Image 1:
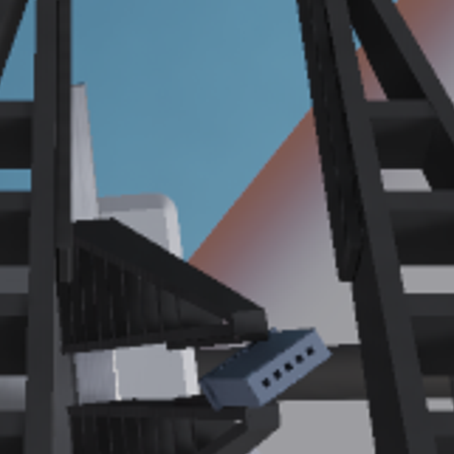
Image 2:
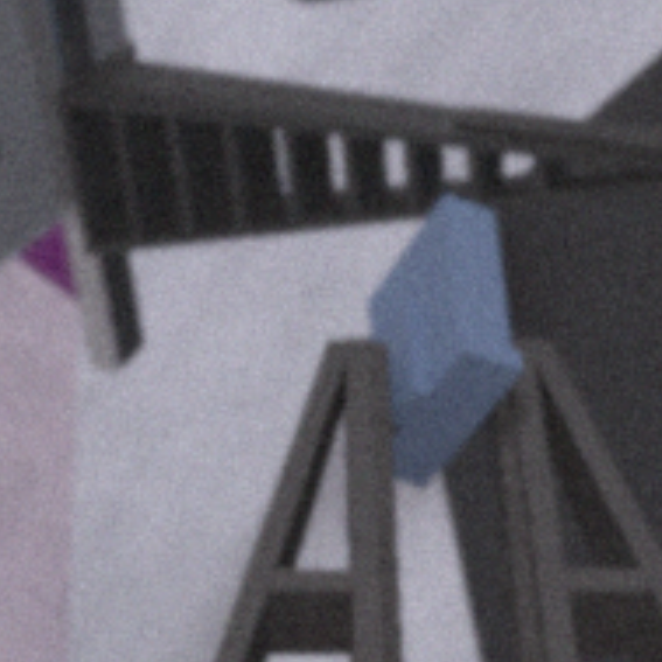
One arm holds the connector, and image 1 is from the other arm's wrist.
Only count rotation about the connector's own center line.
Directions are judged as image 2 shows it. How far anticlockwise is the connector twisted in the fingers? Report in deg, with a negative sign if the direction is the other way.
-27
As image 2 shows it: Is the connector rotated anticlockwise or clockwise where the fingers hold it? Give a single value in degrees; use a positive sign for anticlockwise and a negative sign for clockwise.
-27
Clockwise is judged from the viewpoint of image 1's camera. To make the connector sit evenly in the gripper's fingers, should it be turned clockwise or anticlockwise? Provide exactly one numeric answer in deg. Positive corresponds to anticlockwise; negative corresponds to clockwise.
-27
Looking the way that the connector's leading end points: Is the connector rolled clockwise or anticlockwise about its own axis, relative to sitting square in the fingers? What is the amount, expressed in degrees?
27° clockwise
